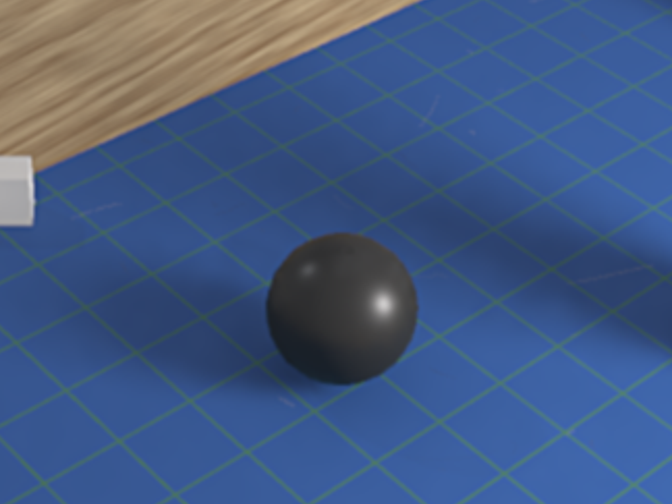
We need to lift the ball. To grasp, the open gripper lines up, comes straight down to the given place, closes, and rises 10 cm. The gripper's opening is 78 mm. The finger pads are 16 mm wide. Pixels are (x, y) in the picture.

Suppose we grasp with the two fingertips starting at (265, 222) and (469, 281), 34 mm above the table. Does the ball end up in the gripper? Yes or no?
No
